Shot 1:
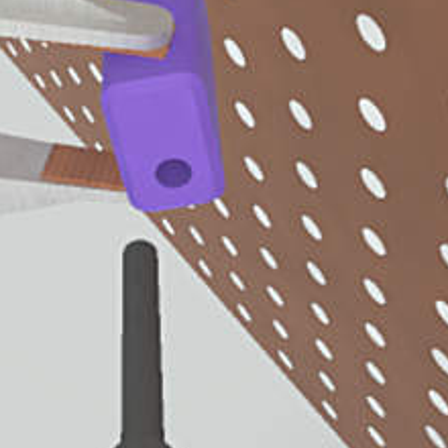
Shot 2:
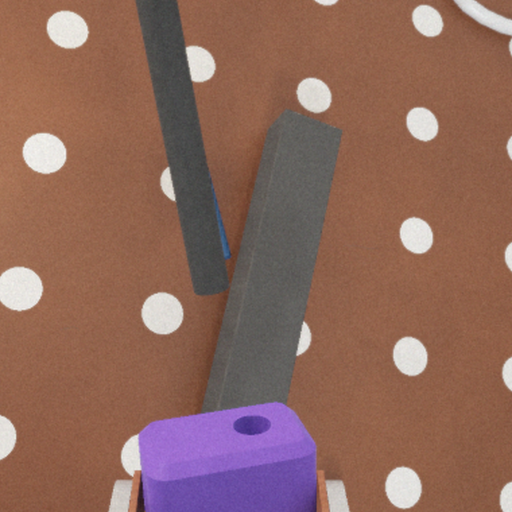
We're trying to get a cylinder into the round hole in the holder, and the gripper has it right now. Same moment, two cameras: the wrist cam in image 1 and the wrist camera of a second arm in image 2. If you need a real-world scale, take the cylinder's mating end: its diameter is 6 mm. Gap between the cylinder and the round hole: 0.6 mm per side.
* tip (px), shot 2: (211, 288)
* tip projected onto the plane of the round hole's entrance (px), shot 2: (221, 445)
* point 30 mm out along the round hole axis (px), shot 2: (244, 271)
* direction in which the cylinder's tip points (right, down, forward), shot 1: [-0.01, -0.53, 0.85]
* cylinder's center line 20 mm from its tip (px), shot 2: (188, 169)
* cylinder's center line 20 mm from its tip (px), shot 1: (141, 328)
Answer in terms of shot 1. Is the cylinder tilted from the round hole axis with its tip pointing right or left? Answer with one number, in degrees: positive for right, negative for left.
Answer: 0
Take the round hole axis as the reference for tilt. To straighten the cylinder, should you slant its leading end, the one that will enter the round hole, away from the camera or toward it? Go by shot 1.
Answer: toward
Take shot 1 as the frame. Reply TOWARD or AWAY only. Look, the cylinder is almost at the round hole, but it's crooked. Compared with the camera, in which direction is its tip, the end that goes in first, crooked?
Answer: AWAY
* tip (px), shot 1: (140, 254)
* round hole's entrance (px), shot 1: (173, 173)
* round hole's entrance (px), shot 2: (252, 424)
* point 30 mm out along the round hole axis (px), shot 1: (178, 281)
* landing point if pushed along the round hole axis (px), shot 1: (139, 149)
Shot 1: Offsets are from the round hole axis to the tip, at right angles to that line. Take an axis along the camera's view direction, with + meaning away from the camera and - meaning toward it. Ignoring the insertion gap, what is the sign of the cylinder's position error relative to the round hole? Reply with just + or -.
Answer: -
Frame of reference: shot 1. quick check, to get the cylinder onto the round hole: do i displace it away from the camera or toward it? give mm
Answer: away from the camera, 5.9 mm
